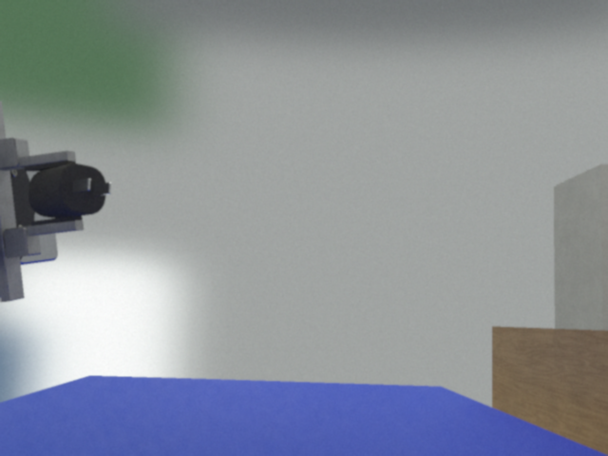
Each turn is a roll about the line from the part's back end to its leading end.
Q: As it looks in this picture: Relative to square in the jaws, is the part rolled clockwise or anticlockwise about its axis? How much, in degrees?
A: clockwise, 11°
